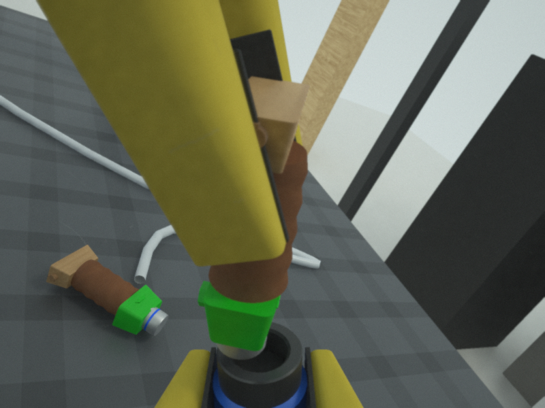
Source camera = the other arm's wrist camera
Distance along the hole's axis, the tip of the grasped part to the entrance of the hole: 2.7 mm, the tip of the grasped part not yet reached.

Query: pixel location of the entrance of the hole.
(259, 348)

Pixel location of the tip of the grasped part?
(240, 340)

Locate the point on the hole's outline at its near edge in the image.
(260, 370)

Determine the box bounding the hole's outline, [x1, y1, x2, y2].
[231, 329, 288, 370]

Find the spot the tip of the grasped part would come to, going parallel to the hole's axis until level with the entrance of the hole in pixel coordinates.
(240, 349)

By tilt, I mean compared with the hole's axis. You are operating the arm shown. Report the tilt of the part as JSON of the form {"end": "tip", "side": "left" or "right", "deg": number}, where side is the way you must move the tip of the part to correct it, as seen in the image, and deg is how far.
{"end": "tip", "side": "right", "deg": 7}

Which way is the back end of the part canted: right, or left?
It's canted right.

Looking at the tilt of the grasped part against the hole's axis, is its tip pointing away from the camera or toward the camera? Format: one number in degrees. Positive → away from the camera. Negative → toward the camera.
3

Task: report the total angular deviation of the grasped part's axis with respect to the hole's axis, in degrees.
8 degrees
